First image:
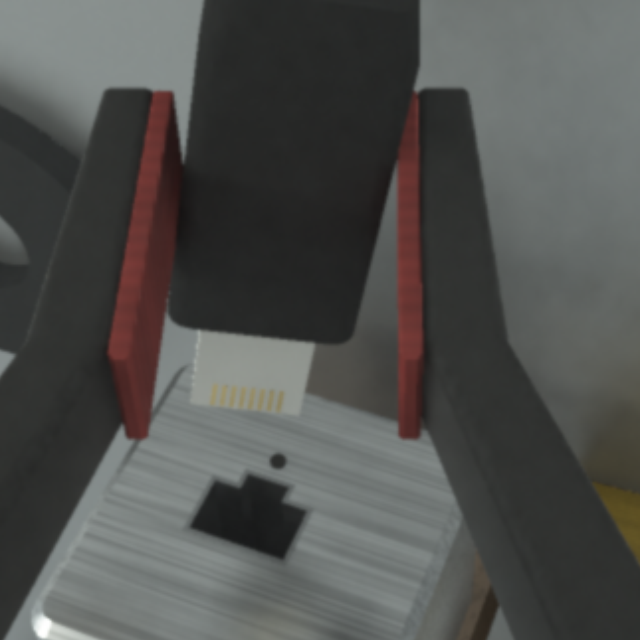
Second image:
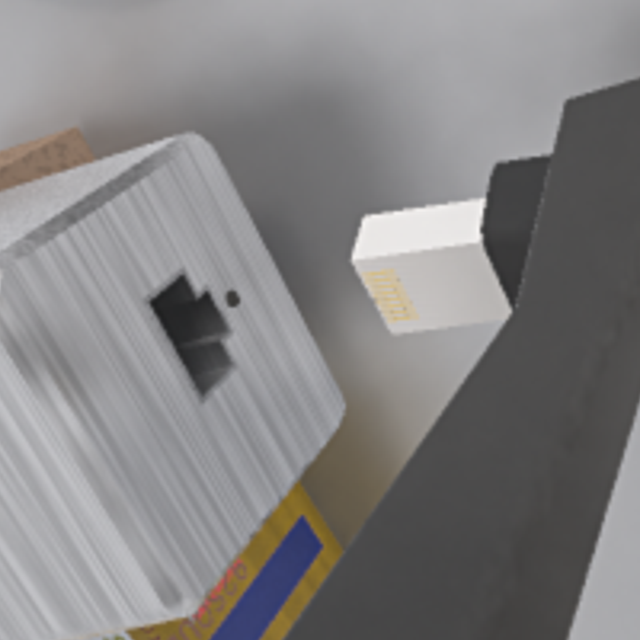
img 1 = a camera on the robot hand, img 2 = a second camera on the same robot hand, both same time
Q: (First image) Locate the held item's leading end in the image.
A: (246, 386)

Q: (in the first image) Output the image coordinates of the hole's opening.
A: (248, 519)

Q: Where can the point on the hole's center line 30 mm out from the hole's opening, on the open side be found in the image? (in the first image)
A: (228, 358)

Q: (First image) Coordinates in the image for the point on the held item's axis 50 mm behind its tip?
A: (311, 21)

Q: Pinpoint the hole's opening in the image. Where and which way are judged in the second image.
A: (192, 334)

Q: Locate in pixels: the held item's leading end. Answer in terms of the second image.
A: (376, 276)

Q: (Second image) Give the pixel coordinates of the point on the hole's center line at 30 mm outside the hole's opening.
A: (434, 269)

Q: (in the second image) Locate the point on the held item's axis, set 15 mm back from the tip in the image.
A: (512, 257)

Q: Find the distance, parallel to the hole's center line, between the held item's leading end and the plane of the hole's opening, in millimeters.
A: 21.8 mm

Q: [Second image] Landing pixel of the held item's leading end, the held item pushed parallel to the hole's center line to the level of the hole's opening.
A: (206, 323)

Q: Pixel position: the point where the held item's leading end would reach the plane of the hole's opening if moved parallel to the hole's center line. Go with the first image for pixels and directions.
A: (259, 499)

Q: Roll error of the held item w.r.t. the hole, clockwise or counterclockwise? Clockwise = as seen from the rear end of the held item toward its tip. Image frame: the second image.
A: Counterclockwise

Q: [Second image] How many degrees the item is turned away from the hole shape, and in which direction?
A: 21° counterclockwise

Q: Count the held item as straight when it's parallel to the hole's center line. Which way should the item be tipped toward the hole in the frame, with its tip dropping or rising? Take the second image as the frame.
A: dropping

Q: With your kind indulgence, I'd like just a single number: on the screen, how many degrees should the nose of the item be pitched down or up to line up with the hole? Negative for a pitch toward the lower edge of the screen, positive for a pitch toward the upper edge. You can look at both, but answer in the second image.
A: -7°

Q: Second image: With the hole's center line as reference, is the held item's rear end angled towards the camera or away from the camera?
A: Away

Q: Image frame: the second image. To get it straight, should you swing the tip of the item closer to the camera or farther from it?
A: farther

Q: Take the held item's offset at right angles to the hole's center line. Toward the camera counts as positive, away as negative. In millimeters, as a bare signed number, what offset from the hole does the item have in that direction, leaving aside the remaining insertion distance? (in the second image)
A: -2.7

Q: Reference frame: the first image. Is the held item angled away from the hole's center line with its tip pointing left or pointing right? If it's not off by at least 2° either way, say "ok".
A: Left

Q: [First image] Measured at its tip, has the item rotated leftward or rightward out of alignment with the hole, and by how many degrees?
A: Leftward, 10°

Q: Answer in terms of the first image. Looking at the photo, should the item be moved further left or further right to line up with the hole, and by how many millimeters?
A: Further left, 1.5 mm

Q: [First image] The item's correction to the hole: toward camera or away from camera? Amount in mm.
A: Toward camera, 2.4 mm.

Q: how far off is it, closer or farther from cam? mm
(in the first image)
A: farther, 2.4 mm
